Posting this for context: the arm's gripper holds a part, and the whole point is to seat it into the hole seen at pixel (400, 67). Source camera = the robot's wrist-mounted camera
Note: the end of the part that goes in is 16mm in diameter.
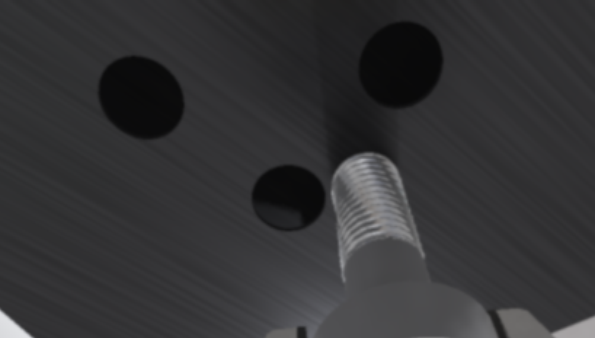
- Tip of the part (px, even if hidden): x=365, y=183
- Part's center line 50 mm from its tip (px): x=395, y=326
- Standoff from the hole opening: 2 mm
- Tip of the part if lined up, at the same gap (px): x=402, y=71
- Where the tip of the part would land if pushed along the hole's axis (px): x=364, y=179
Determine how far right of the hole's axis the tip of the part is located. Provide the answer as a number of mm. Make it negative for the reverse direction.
-14
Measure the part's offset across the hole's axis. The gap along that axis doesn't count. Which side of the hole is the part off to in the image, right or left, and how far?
Left, 14 mm
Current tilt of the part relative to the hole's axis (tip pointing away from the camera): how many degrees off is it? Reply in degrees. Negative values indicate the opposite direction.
0
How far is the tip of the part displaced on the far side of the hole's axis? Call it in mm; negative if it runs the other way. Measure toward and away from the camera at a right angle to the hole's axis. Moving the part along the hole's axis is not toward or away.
21
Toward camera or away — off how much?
21 mm away from the camera.
